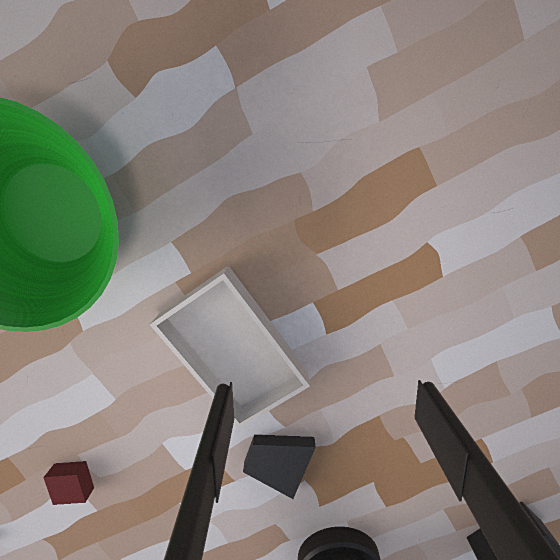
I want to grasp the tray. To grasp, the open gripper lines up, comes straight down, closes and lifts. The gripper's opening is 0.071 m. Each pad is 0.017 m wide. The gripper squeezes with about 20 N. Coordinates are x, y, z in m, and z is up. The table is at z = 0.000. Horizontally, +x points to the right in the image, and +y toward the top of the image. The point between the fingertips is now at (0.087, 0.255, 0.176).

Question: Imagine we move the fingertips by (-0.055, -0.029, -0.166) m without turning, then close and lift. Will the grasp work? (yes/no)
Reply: yes
